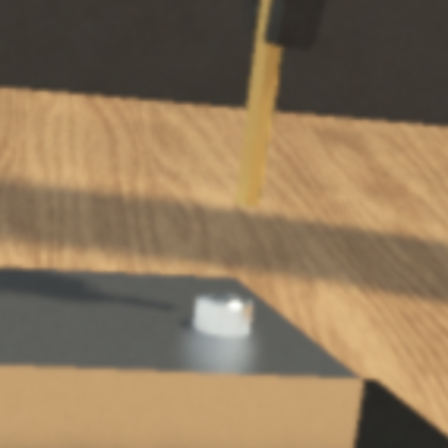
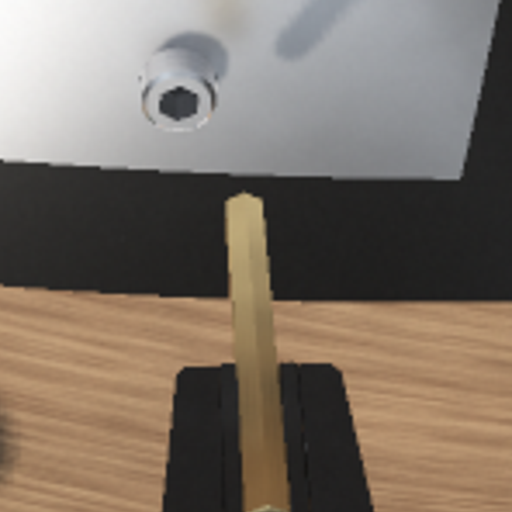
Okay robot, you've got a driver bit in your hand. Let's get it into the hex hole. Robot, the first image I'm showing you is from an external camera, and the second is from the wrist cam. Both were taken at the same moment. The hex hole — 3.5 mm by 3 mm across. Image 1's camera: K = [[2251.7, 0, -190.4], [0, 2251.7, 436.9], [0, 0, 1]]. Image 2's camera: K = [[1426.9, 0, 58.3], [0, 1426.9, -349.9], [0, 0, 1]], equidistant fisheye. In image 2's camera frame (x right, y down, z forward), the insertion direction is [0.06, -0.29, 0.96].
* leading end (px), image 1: [247, 204]
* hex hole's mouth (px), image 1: [225, 296]
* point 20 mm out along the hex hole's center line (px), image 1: [250, 114]
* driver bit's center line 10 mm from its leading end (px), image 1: [259, 114]
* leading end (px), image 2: [243, 206]
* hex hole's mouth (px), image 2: [178, 103]
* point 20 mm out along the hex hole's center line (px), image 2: [182, 270]
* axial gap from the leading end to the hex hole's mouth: 9 mm
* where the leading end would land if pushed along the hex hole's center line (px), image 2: [237, 134]
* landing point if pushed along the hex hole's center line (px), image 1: [236, 286]
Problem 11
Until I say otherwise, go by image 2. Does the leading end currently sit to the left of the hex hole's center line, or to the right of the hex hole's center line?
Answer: right
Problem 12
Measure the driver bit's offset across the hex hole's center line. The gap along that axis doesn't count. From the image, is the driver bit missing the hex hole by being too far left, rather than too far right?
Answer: No
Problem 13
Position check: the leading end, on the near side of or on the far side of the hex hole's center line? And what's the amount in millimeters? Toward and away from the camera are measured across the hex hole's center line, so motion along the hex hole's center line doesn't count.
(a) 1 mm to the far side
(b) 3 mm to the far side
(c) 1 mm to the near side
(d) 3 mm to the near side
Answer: b
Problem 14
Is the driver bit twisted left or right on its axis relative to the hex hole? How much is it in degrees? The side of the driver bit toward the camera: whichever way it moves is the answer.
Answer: 5° left
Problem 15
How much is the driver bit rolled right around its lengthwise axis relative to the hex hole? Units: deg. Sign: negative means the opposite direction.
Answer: -5
